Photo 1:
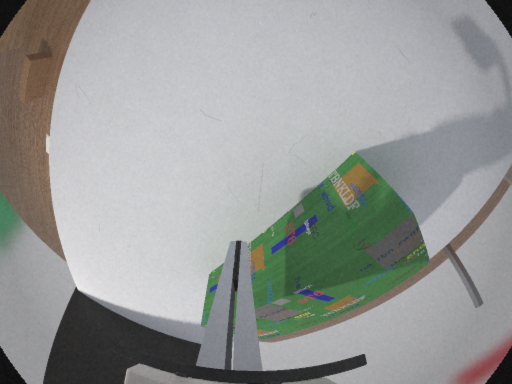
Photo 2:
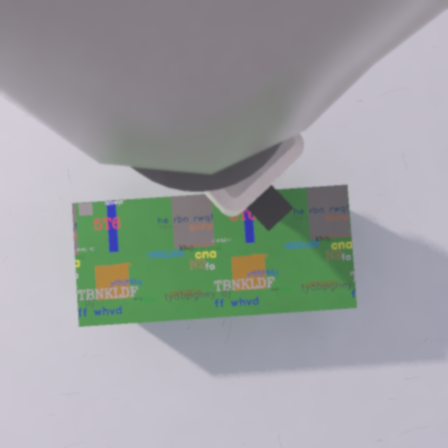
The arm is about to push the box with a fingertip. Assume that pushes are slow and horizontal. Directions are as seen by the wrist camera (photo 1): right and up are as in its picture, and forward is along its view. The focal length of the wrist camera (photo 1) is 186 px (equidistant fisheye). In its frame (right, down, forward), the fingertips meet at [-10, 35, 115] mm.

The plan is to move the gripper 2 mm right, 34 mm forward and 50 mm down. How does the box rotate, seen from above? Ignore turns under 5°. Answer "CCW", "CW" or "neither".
CCW

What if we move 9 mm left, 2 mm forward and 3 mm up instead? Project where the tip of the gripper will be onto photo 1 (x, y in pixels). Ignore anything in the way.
[226, 242]

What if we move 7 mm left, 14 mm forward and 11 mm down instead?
[232, 256]

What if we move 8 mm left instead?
[227, 247]
